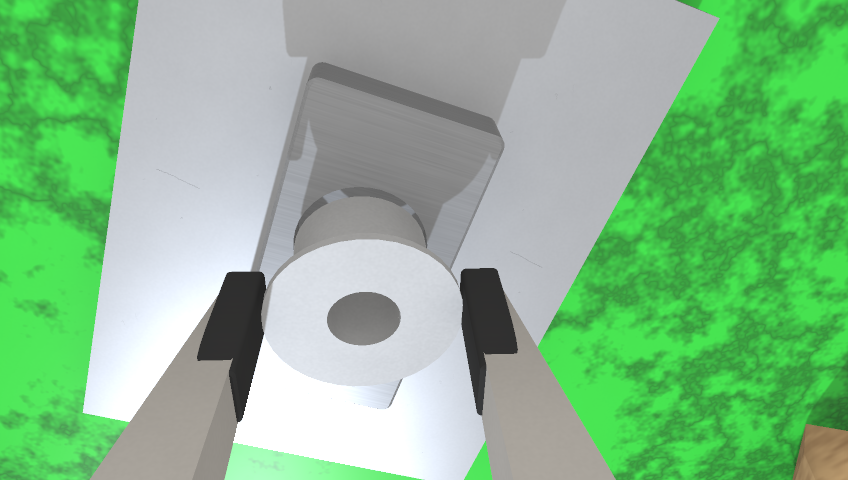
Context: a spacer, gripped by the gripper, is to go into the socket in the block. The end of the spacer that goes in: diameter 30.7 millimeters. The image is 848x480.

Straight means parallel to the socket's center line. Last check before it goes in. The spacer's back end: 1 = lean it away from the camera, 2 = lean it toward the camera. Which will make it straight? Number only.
2

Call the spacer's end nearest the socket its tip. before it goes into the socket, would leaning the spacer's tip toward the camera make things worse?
yes

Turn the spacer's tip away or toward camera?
away

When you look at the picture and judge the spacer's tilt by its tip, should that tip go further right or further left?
The tip should go further right.

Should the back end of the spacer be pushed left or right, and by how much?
Left, 4°

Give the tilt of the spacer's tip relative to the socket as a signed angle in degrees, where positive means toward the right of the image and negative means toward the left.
-4°

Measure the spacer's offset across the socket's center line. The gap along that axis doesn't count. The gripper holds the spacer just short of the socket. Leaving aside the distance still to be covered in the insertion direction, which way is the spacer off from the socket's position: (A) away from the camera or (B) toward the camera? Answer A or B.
B

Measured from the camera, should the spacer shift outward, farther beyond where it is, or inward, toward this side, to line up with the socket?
Outward
